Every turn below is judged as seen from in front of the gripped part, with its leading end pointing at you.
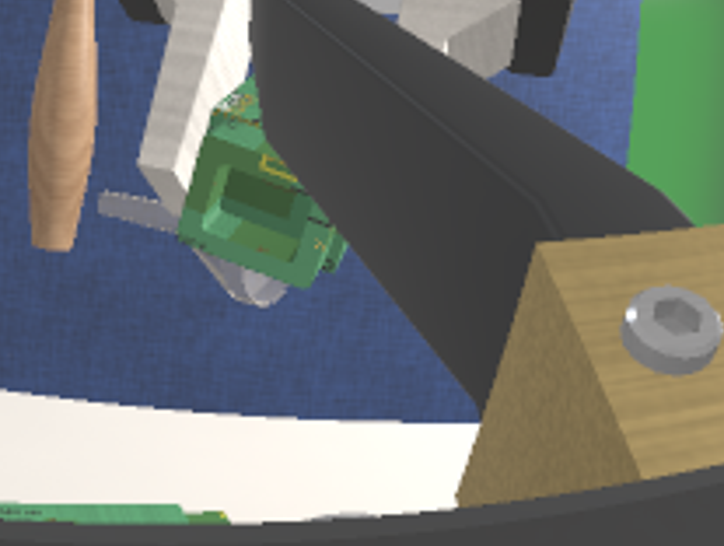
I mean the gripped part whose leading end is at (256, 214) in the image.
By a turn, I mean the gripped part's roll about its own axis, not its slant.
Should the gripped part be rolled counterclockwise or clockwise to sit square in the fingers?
counterclockwise

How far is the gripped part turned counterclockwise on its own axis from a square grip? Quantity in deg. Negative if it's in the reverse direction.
-10
